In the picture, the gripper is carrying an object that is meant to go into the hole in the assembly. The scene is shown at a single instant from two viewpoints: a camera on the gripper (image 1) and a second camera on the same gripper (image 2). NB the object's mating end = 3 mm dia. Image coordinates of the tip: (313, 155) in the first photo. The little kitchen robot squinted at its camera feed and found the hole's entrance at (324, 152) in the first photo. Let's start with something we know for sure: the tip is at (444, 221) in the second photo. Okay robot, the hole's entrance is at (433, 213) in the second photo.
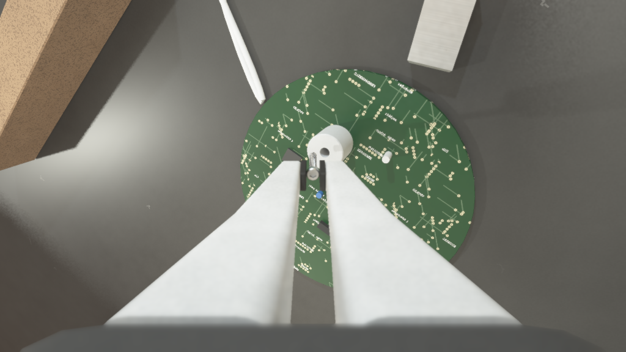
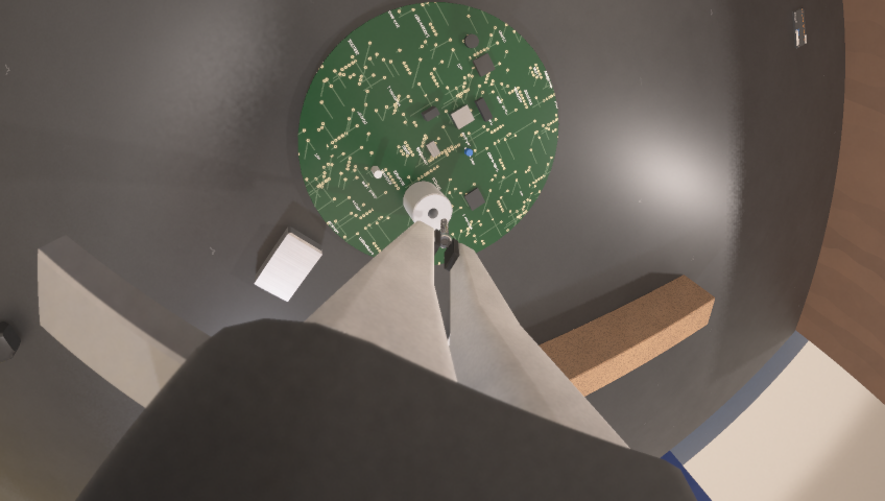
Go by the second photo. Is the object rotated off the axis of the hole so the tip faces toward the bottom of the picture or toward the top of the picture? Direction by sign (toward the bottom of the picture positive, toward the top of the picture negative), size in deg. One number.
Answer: 9
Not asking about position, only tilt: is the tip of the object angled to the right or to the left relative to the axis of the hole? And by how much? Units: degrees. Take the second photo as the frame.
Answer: 19° right
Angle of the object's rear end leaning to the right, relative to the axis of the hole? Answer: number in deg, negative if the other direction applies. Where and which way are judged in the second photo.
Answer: -19
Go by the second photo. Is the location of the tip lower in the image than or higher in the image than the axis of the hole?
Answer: Lower
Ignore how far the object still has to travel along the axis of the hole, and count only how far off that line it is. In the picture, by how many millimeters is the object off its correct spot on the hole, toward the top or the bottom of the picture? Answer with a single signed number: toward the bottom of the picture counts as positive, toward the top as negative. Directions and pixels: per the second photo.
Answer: +1.8 mm
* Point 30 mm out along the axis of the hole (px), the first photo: (297, 177)
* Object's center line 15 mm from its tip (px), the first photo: (313, 166)
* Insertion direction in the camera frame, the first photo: [0.35, -0.35, 0.87]
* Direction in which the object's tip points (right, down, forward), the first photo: [0.00, -0.34, 0.94]
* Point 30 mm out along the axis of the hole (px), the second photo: (460, 247)
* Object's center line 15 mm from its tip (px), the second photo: (444, 233)
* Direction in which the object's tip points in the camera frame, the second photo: [0.00, -0.34, 0.94]
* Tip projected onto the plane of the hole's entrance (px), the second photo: (439, 216)
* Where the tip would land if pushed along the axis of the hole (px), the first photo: (317, 151)
